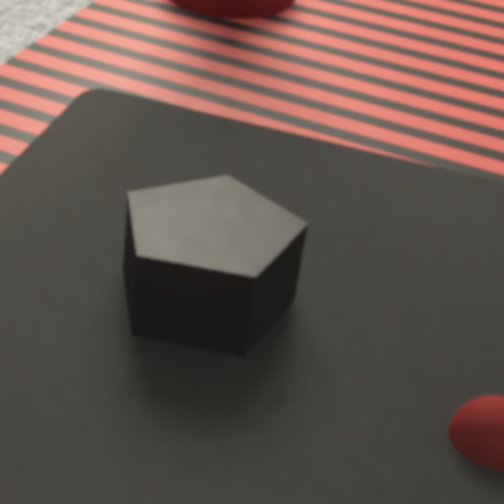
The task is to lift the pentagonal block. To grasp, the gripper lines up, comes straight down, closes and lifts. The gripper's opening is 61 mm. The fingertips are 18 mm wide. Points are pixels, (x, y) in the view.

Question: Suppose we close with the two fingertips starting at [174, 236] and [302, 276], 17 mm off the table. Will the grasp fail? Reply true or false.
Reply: true
